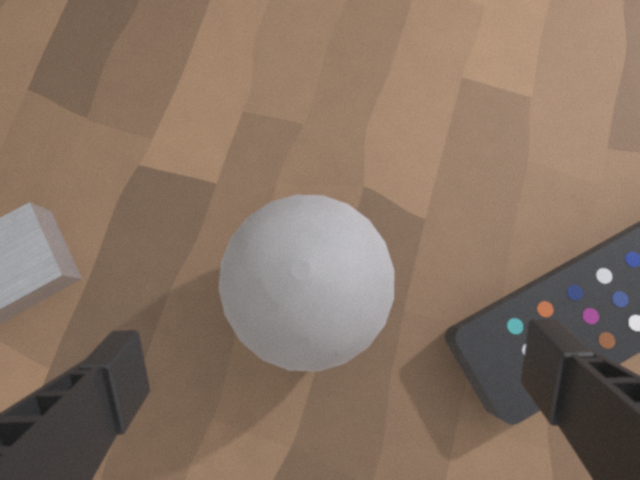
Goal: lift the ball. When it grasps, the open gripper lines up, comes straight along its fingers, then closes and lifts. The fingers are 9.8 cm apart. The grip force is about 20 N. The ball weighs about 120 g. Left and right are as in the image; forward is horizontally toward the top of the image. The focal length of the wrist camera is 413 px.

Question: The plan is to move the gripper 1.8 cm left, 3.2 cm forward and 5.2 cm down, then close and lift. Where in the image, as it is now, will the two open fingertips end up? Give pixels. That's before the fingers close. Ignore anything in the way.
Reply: (165, 268) and (410, 261)

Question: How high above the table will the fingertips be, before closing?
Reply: 4.7 cm

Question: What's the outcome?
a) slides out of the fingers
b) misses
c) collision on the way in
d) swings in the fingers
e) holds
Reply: e

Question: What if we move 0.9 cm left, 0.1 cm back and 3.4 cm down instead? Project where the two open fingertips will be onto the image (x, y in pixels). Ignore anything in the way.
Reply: (164, 356) and (452, 349)
